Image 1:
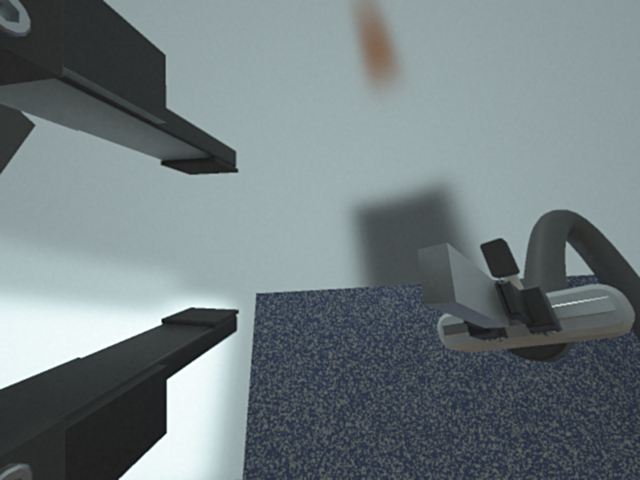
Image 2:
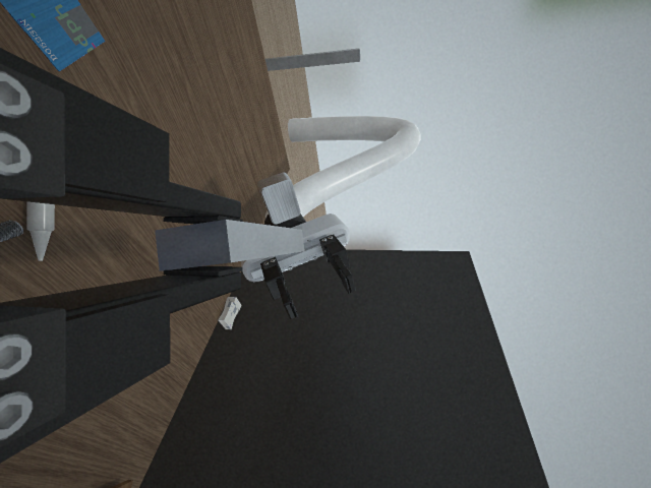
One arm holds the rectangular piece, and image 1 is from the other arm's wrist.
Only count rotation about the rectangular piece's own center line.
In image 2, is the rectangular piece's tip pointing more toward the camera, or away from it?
Away
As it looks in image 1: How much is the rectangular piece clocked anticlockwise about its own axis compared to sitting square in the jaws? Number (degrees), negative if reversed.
-6.9
